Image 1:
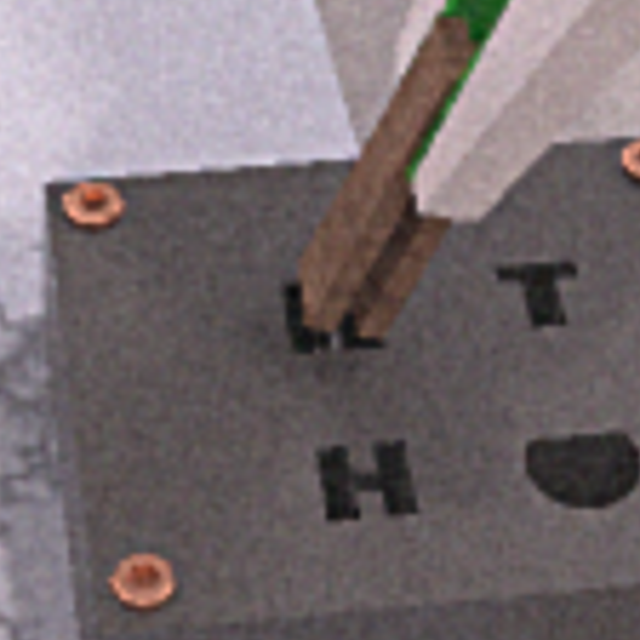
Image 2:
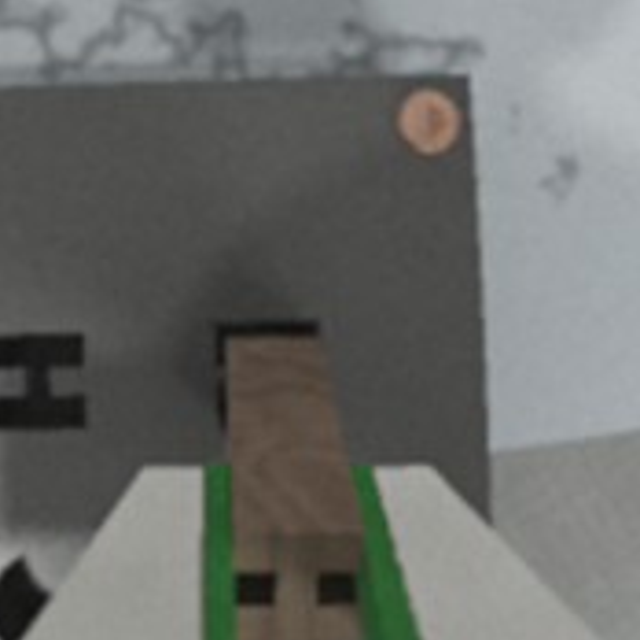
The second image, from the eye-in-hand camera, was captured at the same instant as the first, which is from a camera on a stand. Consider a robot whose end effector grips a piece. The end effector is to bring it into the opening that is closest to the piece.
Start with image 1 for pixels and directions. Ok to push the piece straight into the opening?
Not yet. Swing the piece's tail end 19 degrees left, pivoting on its tip. Twist it 2 degrees counterclockwise, as seen from its tail end. Shift the piece 1 mm left. Then slide it straight in.
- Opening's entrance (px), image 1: (333,311)
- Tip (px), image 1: (340,300)
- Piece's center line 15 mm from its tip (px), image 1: (388,218)
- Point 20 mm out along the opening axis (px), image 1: (342,192)
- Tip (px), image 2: (271,381)
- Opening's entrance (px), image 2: (269,373)
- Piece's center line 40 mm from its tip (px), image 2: (294,567)
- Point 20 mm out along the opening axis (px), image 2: (289,382)
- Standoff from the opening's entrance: 2 mm
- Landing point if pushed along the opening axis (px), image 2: (269,380)
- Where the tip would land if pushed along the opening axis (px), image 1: (340,311)
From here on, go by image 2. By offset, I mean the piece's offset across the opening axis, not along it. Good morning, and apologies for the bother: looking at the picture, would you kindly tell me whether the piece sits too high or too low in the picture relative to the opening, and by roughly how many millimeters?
Too low, by 1 mm
